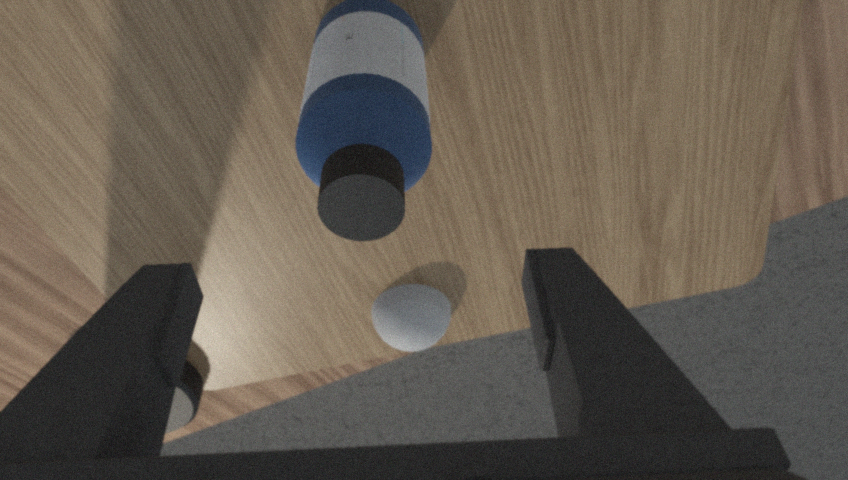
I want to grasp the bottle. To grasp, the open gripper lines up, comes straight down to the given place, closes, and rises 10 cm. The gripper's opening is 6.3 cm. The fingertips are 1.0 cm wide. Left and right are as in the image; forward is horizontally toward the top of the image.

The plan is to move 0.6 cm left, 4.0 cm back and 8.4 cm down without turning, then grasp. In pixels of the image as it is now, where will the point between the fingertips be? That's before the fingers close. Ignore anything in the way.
(360, 174)

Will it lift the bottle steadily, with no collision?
Yes
